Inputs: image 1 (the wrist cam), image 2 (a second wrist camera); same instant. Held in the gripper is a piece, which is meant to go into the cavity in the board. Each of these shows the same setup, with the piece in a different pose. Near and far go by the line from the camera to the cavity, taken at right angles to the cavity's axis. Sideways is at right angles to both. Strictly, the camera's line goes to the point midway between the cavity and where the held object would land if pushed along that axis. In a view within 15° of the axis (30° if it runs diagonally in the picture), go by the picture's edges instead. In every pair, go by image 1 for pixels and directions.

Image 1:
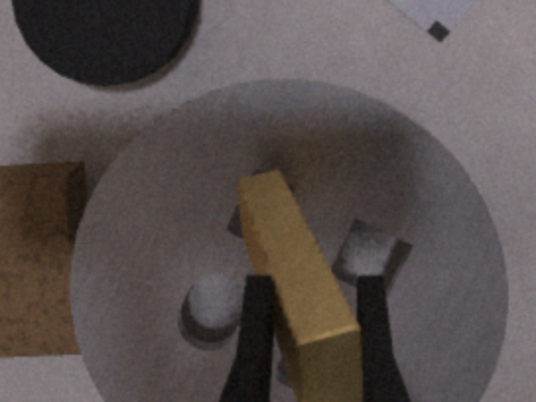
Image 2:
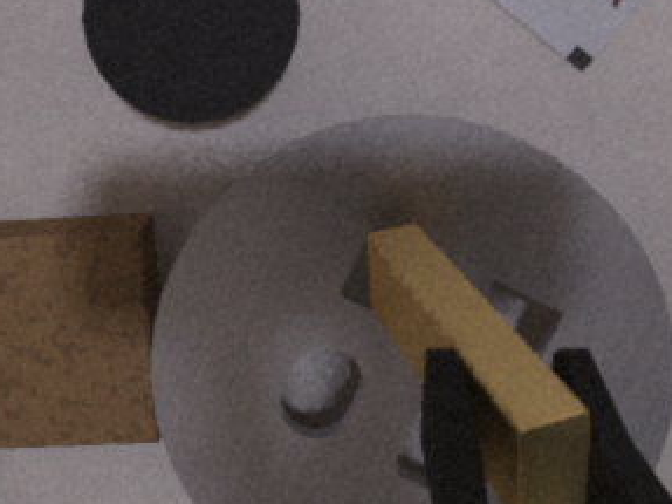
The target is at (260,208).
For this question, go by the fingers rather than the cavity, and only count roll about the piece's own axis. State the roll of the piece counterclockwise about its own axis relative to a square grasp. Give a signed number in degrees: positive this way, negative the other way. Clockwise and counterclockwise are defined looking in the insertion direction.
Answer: 5
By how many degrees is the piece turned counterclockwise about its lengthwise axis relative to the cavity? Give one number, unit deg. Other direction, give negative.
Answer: 31
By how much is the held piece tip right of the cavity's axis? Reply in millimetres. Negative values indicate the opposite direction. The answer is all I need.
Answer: 0.2

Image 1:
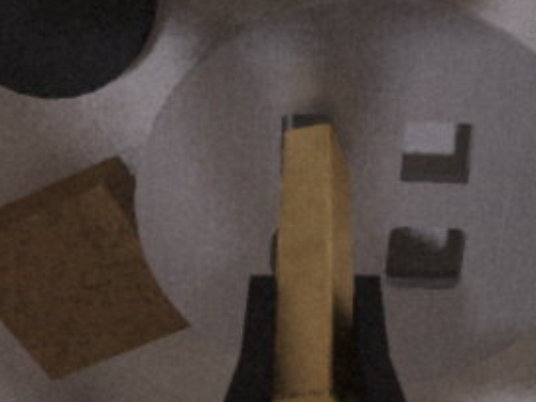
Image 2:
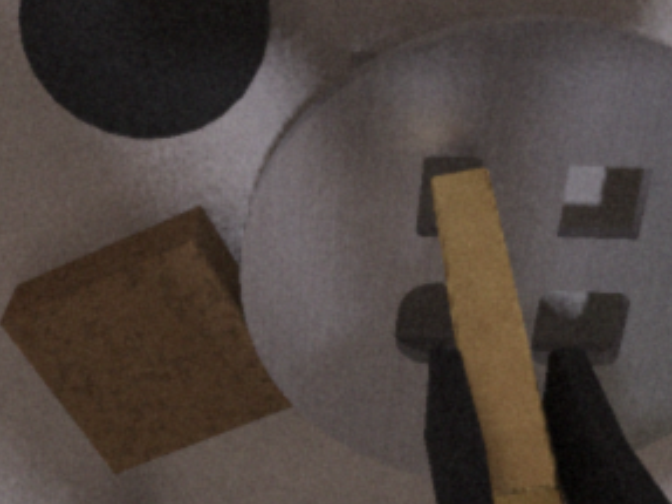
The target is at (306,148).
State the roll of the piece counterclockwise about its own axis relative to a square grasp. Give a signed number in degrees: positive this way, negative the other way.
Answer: 16
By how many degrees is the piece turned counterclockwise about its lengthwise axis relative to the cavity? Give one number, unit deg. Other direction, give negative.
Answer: 19
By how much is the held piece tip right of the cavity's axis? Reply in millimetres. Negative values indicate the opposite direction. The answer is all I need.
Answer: 2.3

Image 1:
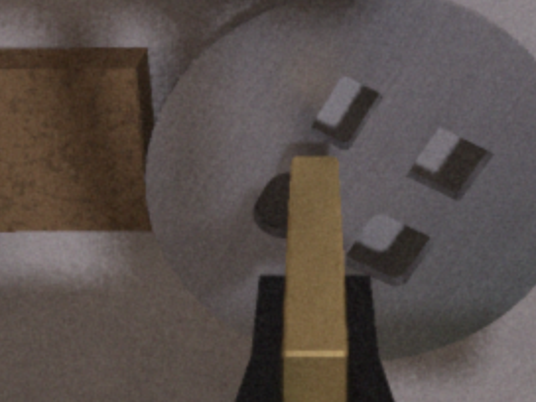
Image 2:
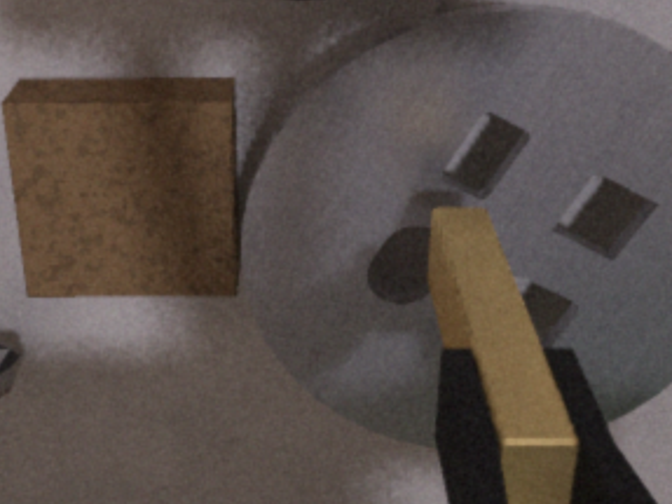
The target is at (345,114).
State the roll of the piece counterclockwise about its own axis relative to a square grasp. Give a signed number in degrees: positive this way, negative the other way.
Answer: 0
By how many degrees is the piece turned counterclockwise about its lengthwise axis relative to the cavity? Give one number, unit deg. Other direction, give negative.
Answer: 29
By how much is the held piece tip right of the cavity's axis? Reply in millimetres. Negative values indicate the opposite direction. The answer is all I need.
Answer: -7.2

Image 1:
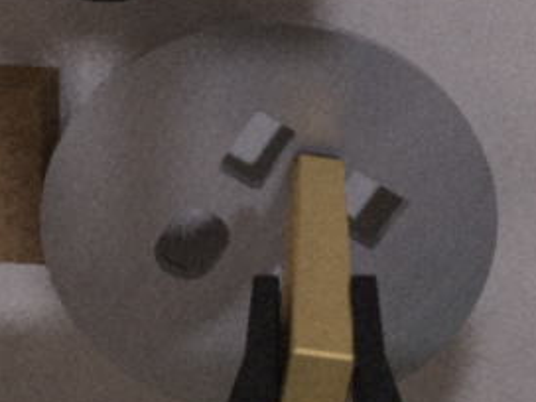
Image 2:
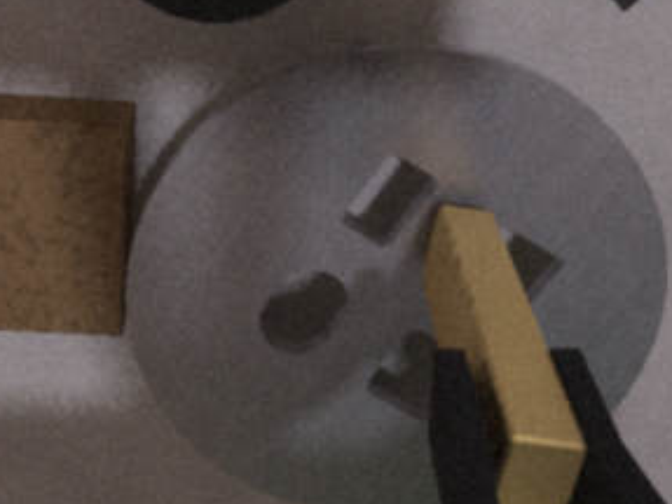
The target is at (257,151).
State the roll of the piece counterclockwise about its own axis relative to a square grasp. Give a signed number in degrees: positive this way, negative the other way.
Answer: -10
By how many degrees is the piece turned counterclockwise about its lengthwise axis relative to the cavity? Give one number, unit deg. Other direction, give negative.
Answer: 24
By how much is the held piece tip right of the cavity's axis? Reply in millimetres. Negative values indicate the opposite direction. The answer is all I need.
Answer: 12.1

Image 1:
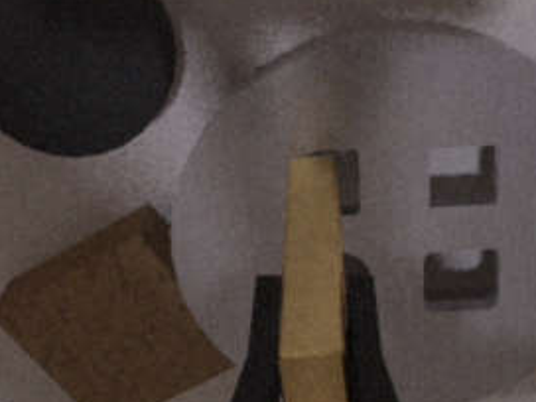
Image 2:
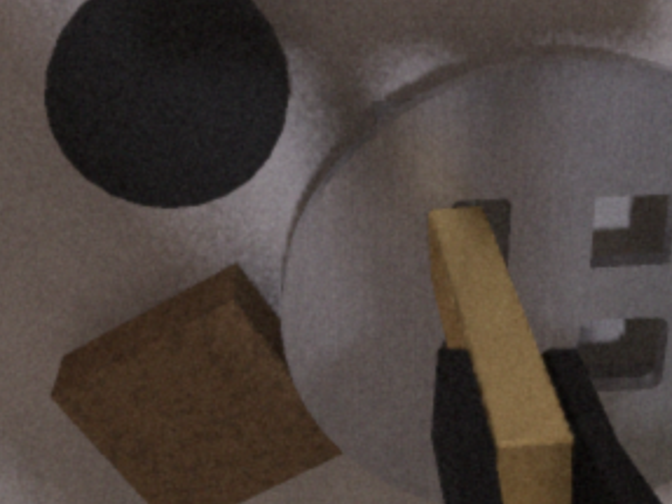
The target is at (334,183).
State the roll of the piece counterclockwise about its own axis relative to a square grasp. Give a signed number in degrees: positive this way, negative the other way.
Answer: 6
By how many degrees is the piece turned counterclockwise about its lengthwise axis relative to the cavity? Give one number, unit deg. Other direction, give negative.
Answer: 3
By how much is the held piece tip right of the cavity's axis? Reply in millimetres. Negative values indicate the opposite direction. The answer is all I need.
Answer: -4.2

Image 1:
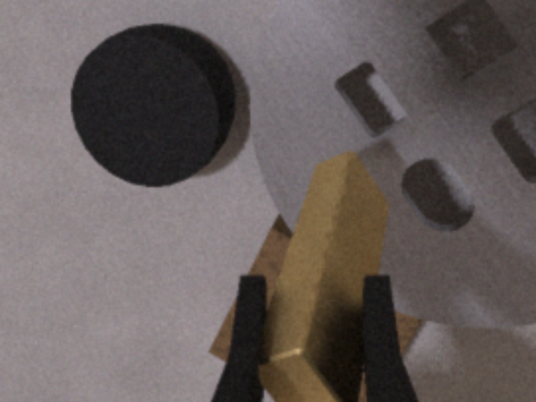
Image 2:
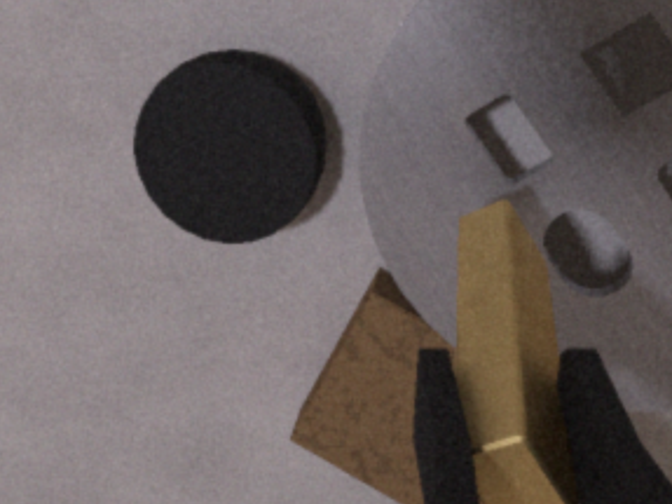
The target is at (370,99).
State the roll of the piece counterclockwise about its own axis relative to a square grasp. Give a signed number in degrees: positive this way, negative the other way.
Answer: 33
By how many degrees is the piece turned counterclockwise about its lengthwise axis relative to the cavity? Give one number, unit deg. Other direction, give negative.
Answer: -6
